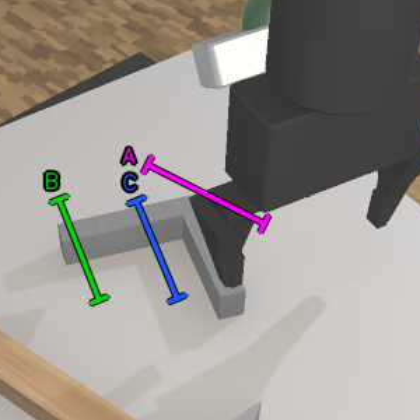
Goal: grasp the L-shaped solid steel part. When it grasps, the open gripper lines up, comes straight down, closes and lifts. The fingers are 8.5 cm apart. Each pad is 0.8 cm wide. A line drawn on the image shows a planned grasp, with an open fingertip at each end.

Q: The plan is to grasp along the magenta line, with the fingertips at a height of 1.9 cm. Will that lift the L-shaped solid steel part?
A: No.
